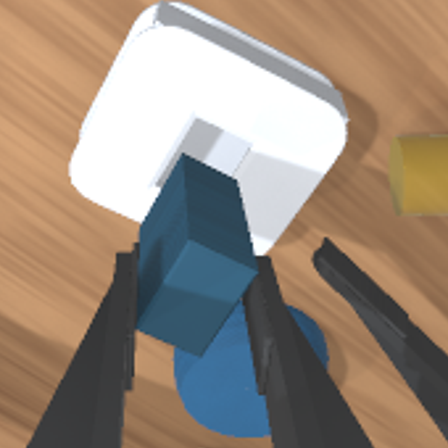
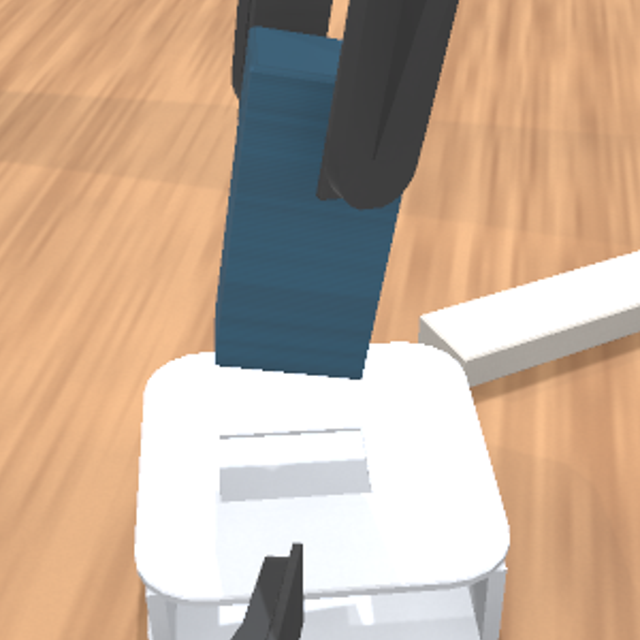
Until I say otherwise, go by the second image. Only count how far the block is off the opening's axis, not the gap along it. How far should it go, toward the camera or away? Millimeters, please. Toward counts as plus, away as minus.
+4 mm
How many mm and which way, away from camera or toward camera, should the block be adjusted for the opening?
4 mm toward the camera.
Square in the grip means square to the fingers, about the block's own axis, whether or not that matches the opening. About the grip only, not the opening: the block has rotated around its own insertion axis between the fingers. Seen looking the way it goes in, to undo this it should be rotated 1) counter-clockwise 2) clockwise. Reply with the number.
1
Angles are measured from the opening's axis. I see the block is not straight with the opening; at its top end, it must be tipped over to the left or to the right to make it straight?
It must be tipped to the left.
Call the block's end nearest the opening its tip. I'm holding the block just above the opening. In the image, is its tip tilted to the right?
No
